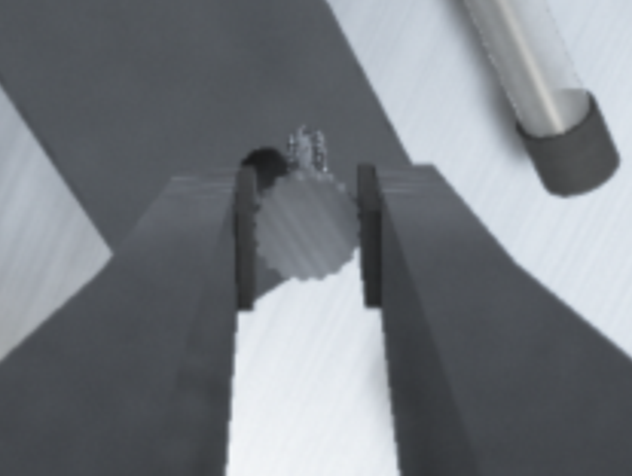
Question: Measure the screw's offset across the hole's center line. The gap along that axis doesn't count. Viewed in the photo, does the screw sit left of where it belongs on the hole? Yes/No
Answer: No
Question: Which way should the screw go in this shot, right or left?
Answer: It should go left.
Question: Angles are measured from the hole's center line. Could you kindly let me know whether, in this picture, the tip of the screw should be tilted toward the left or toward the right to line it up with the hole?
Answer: The tip should be tilted toward the left.
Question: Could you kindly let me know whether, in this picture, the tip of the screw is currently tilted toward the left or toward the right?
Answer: The tip is tilted toward the right.
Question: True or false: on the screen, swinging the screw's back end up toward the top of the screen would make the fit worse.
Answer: True
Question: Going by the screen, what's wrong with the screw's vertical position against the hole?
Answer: It's high
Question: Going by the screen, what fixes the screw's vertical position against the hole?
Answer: Bring it lower
